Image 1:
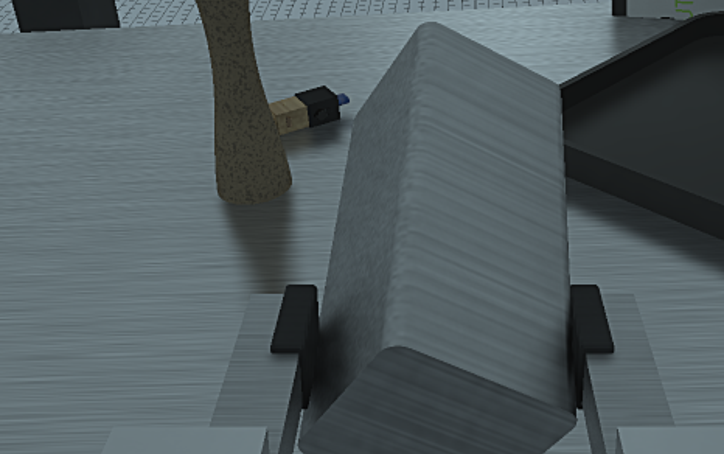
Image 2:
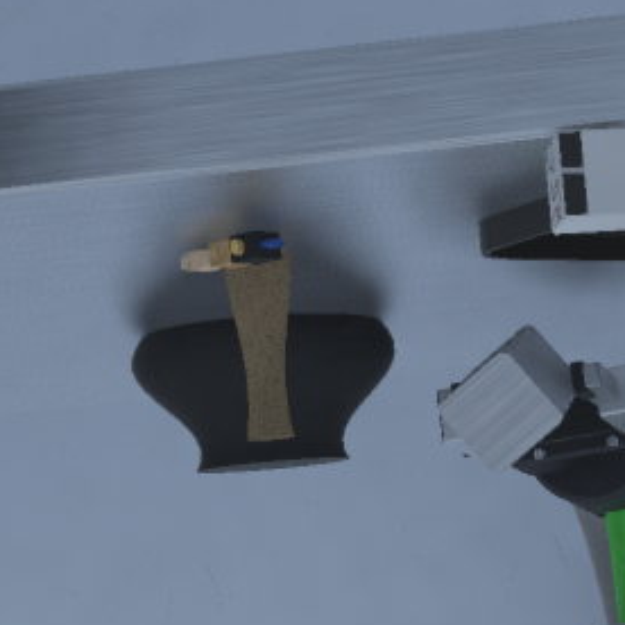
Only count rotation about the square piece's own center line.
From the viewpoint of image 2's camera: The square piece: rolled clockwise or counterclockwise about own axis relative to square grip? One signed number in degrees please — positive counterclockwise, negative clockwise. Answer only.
30

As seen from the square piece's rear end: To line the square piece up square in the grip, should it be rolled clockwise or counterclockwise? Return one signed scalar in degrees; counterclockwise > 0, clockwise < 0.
30

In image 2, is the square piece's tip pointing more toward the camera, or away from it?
toward

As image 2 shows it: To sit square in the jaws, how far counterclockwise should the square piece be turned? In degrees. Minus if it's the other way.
-30

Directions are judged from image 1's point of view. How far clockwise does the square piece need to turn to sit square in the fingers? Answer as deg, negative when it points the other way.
-30
